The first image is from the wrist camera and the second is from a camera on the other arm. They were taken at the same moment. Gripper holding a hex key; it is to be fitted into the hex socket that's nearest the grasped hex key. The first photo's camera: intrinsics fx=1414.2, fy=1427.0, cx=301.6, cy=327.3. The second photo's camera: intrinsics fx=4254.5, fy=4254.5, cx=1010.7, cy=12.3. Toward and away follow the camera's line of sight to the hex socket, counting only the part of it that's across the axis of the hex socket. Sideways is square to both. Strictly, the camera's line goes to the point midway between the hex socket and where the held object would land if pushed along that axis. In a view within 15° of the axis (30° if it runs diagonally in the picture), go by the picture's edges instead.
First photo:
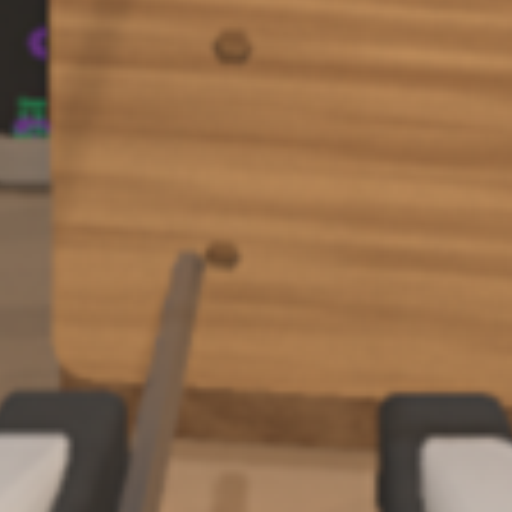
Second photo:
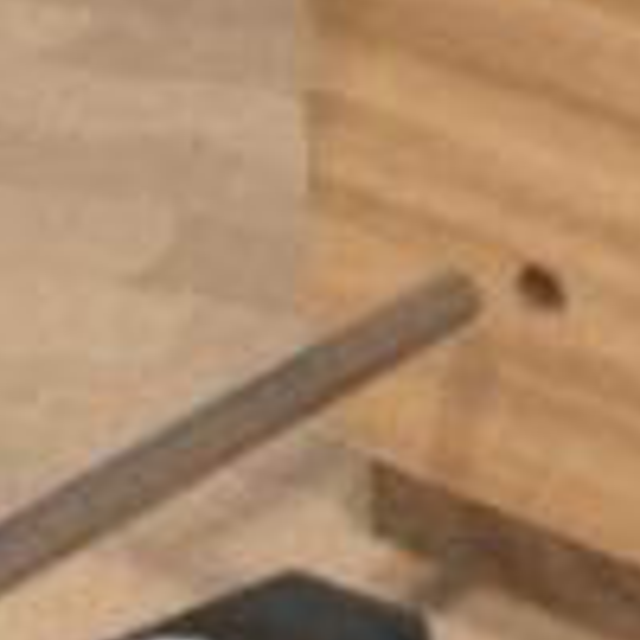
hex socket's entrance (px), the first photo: (222, 256)
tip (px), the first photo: (189, 263)
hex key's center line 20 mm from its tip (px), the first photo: (168, 362)
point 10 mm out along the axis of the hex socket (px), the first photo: (215, 301)
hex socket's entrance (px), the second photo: (540, 294)
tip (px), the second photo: (464, 293)
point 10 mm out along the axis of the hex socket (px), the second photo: (419, 366)
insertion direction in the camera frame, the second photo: [0.54, -0.32, 0.78]
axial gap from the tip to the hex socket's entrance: 3 mm
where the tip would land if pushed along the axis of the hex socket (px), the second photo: (497, 273)
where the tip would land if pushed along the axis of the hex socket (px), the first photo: (192, 251)

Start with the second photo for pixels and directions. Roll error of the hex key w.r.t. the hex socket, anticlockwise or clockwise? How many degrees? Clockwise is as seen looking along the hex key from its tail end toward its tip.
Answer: Can't tell exactly from this view: somewhere between 15° clockwise and 19° anticlockwise. A closer look or another angle would help.

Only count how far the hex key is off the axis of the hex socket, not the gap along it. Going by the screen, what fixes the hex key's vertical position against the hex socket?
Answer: Bring it lower

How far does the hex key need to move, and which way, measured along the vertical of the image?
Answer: 2 mm toward the bottom

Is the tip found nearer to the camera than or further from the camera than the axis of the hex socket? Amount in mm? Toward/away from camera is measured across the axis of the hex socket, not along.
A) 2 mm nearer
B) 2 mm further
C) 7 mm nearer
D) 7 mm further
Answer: B

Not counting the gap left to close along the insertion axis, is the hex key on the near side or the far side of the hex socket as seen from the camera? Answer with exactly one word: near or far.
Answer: far

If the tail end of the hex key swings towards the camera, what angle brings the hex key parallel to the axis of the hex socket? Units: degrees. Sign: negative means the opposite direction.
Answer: 0
